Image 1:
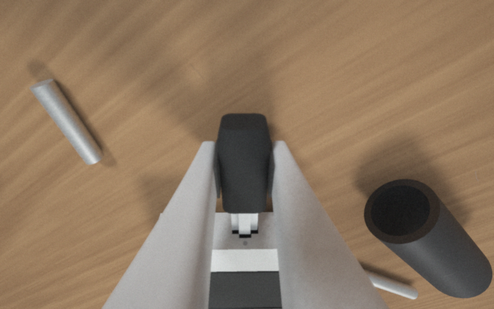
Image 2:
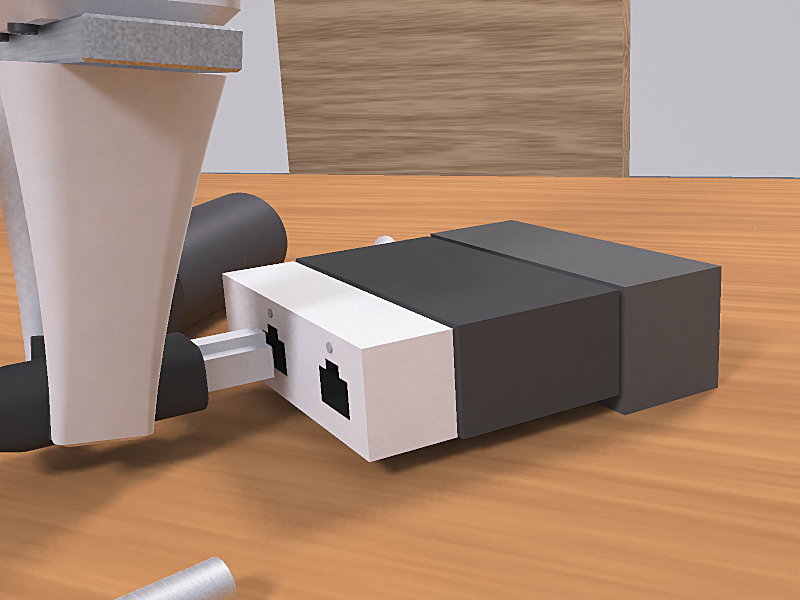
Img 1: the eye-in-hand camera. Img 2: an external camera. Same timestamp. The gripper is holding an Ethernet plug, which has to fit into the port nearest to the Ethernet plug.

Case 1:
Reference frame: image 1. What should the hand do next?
It's lined up and straight, so guide it straight in.
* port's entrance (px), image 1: (245, 227)
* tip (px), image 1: (244, 224)
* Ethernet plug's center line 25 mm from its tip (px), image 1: (244, 185)
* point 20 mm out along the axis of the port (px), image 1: (244, 198)
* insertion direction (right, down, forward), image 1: [0.00, 0.80, 0.60]
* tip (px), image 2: (263, 354)
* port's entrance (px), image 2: (274, 352)
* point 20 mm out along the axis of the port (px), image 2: (181, 372)
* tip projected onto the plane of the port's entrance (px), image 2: (275, 352)
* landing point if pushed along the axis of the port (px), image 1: (244, 227)

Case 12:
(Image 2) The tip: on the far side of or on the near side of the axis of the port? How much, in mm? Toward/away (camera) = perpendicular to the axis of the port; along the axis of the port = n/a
near side, 0.3 mm

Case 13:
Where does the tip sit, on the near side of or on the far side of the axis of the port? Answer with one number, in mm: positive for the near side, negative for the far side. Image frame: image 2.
0.3

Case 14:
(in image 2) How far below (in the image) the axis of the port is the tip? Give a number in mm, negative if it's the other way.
-0.1

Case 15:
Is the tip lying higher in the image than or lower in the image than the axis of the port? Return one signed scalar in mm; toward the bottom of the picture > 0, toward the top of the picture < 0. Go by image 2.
-0.1
